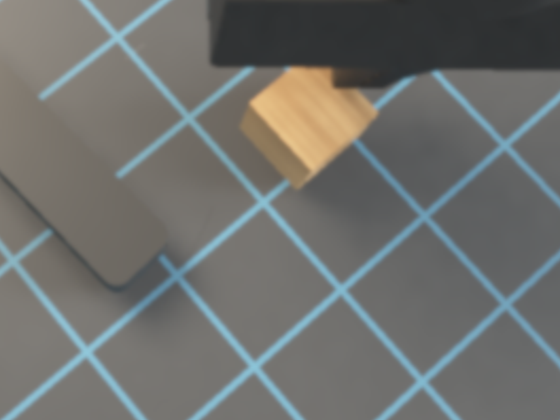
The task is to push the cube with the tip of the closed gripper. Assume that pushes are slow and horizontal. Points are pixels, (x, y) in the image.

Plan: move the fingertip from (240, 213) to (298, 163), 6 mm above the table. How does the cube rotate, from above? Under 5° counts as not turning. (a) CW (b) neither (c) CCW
c
